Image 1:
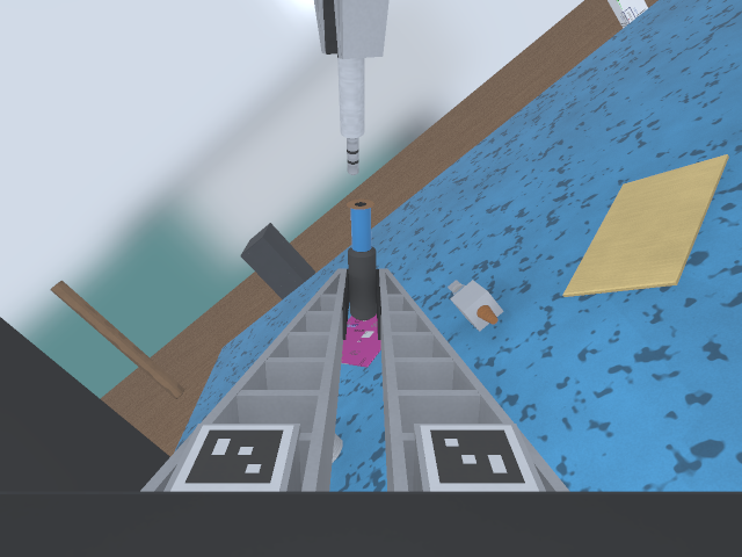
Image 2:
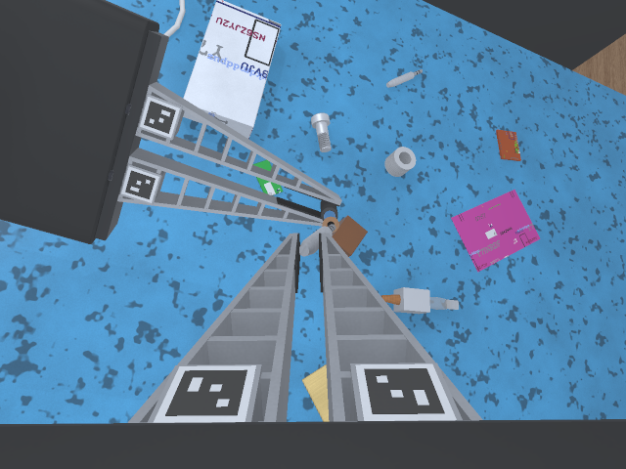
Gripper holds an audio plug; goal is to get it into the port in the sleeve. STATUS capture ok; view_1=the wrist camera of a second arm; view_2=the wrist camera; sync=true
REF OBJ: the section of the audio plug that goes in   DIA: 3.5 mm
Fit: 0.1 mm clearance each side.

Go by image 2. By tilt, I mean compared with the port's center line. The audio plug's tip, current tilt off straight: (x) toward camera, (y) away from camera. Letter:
y
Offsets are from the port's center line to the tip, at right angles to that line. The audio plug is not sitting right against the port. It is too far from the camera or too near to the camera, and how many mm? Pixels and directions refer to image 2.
Too near to the camera, by 2 mm.
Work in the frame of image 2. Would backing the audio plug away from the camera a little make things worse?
No
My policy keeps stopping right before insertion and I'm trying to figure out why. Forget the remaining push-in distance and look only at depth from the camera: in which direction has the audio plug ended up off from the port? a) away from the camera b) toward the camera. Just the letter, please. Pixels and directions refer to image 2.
b
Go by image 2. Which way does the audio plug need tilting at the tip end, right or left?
Left
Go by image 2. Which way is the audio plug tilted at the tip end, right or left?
Right
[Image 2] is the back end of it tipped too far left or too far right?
left
